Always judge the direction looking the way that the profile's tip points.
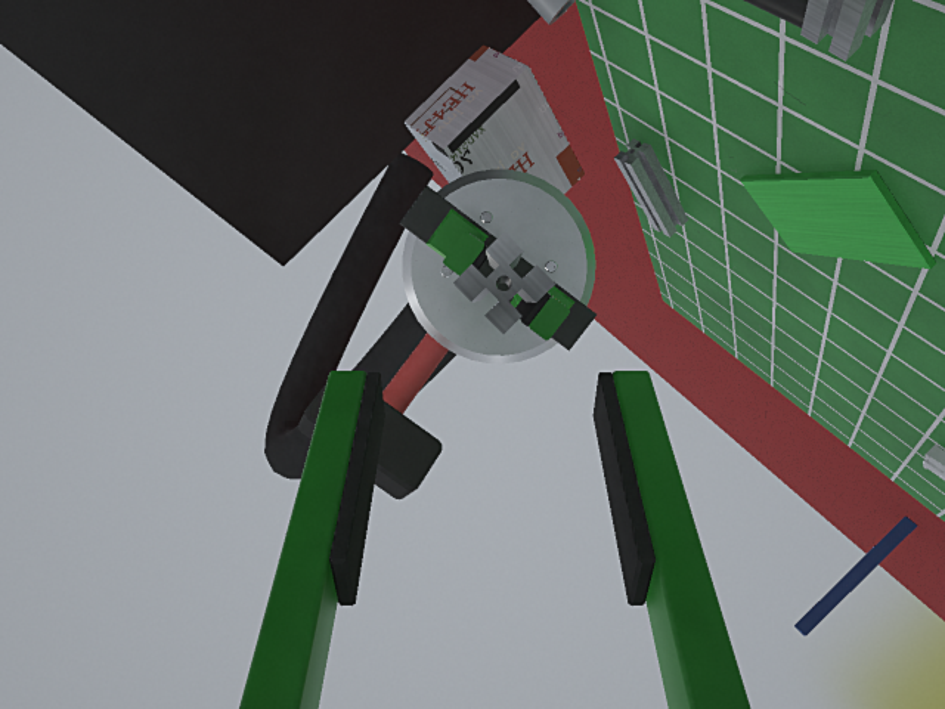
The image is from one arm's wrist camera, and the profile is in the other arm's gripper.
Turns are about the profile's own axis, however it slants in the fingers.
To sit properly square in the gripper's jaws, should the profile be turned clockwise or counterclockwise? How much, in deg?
clockwise, 9°

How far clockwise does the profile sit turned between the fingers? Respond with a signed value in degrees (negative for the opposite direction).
-9

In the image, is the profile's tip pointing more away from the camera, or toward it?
toward
